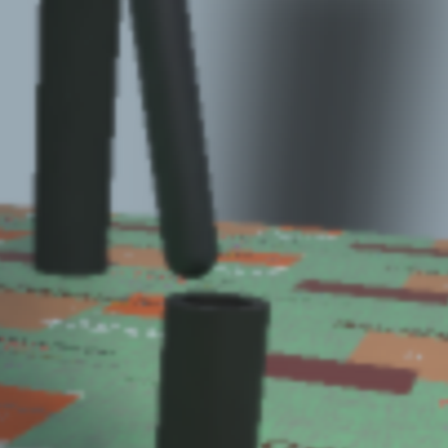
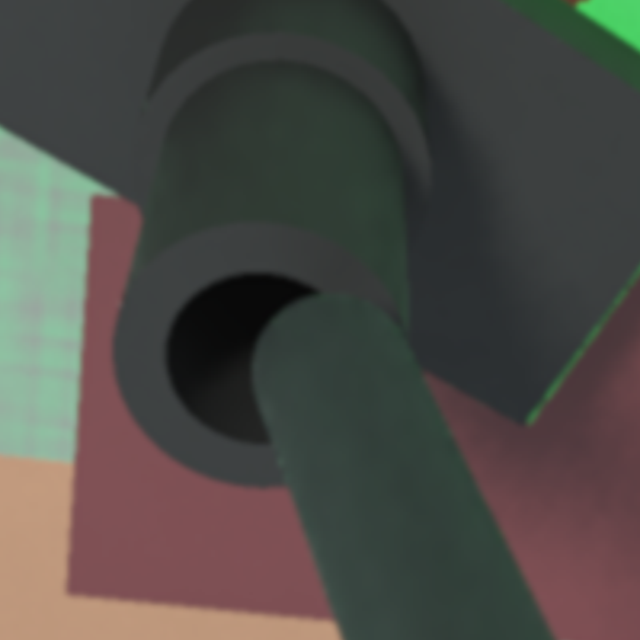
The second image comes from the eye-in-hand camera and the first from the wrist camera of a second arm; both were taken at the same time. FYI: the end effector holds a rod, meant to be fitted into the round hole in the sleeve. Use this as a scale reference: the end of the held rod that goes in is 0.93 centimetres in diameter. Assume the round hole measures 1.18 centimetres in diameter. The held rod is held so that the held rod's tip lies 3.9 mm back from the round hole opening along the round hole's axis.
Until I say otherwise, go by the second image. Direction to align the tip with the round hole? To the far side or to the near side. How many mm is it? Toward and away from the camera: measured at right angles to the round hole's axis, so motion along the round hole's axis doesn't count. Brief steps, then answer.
The second image: tip at x=319, y=340, round hole at x=261, y=360
The first image: tip at x=194, y=279, round hole at x=217, y=300
Let g be the gap along the axis, d the offset away from the second image's camera, and s the offset to the right in the second image
s ≈ 3.3 mm
In the second image it looks -1.6 mm out along the axis: 0.43 g + 0.9 d - 0.03 s = -1.6
In the first image it looks 3.3 mm out along the axis: 0.98 g + 0.17 d + 0.04 s = 3.3
Solving: g = 3.8 mm, d = -3.5 mm
So: Far side, 3.5 mm
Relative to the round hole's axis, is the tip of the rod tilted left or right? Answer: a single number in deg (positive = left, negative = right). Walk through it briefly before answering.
Tip at x=319, y=340
30 mm back along its center line: x=430, y=603
If it were straight, that would be at x=303, y=604
The difference has a component of 126.9 px right
At about 21.06 px/mm, that's 126.9 / 21.06 = 6.0 mm
Its tail end leans asin(6.0 / 30) = 12° that way, so its tip points left
So: 12
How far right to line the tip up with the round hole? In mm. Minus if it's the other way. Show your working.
Tip at x=319, y=340, round hole at x=261, y=360
Gap along the axis ≈ 3.9 mm
Pushed straight in, it lands at x=321, y=314
Its miss has a component of 55.1 px right
Scale that way ≈ 16.53 px/mm
Offset = 55.1 / 16.53 = 3.3 mm
So: -3.3
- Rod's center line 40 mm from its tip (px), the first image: x=161, y=25
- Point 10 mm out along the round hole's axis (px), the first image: x=221, y=241
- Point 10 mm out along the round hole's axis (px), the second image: x=253, y=433
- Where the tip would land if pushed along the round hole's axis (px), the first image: x=192, y=302
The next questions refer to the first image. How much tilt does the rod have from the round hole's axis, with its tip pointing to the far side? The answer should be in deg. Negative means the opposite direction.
-2
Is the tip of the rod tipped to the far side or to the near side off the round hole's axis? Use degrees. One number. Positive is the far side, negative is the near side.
-2
